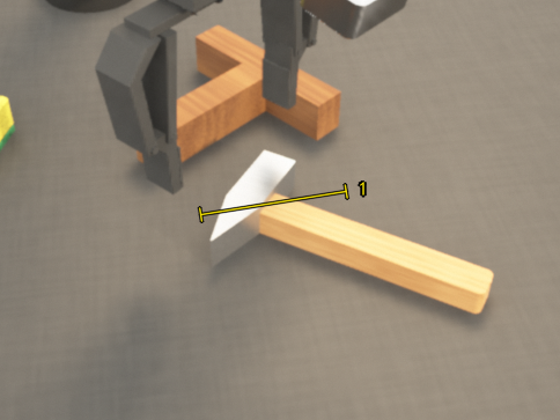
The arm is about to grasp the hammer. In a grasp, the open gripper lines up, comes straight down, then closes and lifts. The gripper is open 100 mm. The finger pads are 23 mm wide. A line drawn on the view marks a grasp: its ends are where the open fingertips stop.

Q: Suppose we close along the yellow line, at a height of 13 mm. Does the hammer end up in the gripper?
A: Yes
